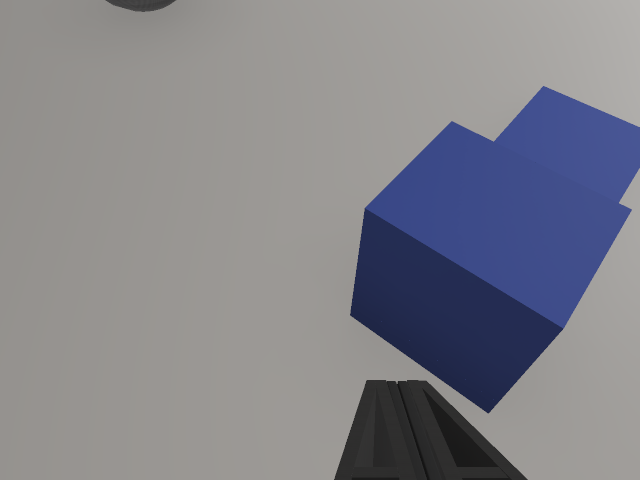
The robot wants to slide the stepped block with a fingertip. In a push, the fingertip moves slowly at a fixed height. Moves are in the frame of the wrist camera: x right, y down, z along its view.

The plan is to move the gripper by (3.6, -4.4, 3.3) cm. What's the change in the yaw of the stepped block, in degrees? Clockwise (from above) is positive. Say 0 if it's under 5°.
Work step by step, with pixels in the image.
The push goes from (394, 421) to (513, 208).
In the image, it goes mostly up.
The center of mass is at (497, 238). Projected to the push's height, it's at (528, 178).
The push's line passes through the center of mass.
Pushing up, through the center of mass, slides it with almost no turn.
Answer: 0

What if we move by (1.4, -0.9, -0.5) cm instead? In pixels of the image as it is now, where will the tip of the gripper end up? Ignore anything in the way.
(475, 380)

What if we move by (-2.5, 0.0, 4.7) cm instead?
(285, 363)
